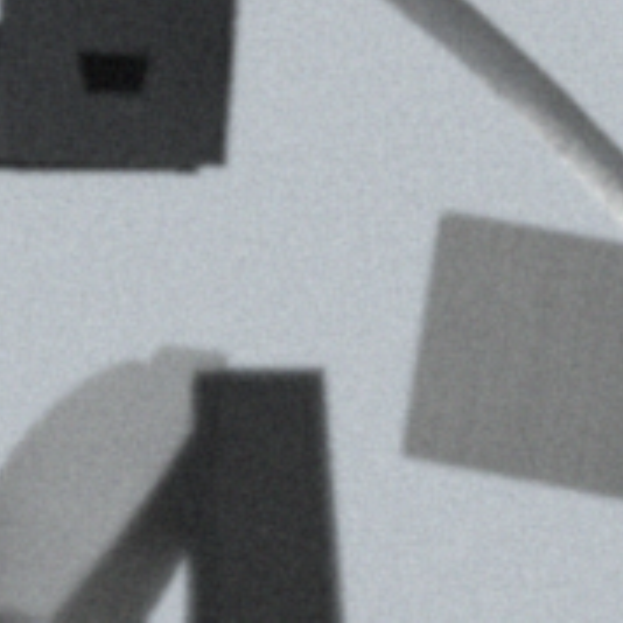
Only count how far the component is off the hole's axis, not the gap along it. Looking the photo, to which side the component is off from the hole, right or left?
Right
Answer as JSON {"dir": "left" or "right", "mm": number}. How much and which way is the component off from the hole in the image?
{"dir": "right", "mm": 7.3}
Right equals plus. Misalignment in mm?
7.3 mm
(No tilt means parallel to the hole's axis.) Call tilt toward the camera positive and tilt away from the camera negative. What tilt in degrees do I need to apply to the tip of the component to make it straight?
+5°
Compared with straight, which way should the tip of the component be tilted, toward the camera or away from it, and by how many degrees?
Toward the camera, 5°
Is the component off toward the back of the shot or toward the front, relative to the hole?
Toward the back
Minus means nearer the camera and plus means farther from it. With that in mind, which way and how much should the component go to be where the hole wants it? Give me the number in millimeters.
-12.1 mm
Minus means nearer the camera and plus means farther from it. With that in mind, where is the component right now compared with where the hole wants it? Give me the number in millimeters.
+12.1 mm
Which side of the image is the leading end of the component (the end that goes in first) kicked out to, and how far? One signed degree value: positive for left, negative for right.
-14°
